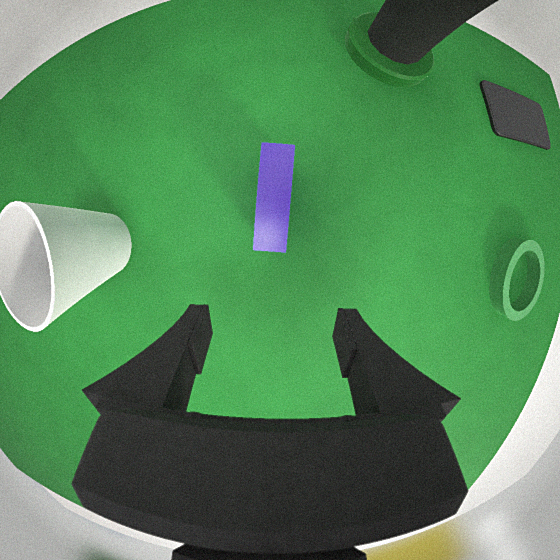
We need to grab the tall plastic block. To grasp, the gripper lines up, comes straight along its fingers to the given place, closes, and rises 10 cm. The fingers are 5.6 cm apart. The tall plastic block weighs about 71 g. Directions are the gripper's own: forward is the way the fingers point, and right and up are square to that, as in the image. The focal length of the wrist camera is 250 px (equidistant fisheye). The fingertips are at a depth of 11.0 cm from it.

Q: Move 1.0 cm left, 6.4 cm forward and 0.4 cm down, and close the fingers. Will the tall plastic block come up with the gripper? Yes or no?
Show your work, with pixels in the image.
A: Open fingertips: [218, 263] and [300, 265]
Their height above the table: 4.4 cm
Way in: clear.
Between the pads: nothing. They close 0.4 cm to the side of it.
Answer: No
